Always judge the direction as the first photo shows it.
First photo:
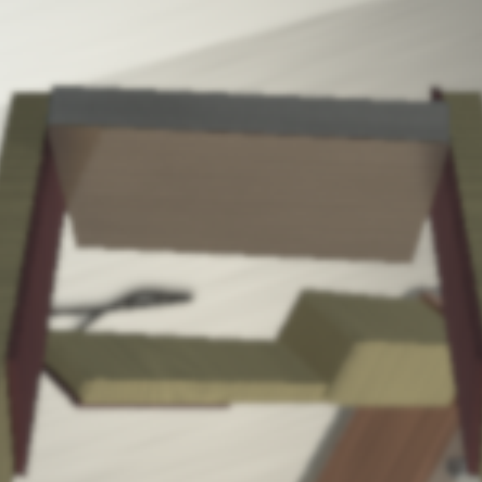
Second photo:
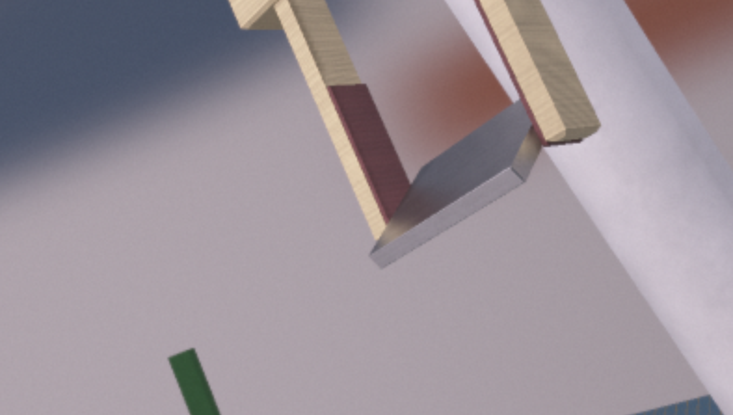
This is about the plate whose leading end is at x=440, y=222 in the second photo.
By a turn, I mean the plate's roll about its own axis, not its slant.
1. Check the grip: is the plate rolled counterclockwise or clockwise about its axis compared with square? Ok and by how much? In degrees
Clockwise, 2°

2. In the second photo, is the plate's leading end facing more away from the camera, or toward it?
Toward
